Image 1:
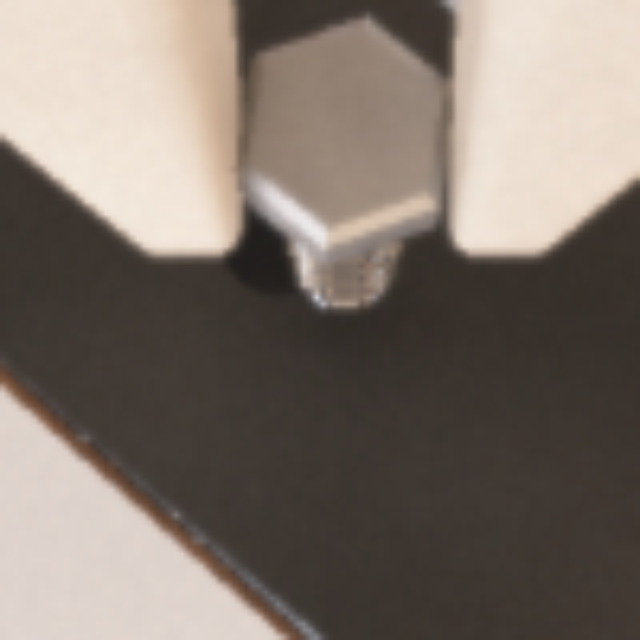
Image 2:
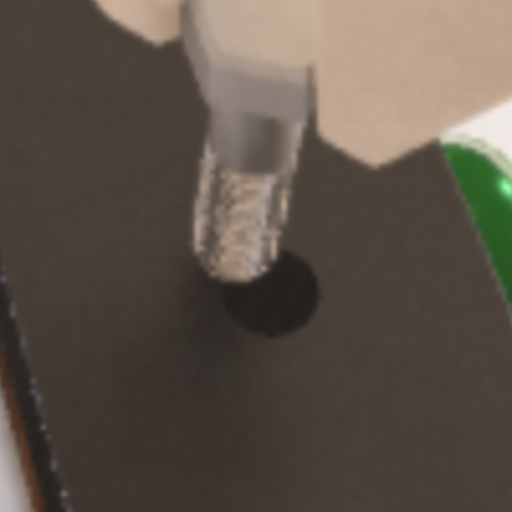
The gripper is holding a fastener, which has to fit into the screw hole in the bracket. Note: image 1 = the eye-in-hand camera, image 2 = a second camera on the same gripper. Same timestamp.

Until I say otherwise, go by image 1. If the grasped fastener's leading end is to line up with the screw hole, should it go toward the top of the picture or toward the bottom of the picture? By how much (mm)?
1.7 mm up
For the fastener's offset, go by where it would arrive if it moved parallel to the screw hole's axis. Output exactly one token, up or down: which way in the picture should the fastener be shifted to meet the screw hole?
up
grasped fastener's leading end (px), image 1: (345, 258)
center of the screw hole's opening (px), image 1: (279, 238)
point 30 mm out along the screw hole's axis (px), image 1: (266, 146)
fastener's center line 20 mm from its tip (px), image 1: (345, 202)
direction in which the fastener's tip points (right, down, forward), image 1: [0.00, 0.24, 0.97]
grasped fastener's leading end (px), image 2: (234, 244)
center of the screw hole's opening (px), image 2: (270, 291)
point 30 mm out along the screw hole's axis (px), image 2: (306, 129)
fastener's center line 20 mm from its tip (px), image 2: (252, 137)
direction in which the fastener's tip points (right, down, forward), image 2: [-0.09, 0.55, 0.83]
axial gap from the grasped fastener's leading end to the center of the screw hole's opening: 1.1 mm
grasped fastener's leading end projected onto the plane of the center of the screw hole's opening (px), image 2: (233, 249)
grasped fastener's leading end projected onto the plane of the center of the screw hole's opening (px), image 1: (345, 260)
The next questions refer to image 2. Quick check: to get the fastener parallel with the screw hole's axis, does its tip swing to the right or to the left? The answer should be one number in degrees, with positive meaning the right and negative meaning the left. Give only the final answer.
0.0
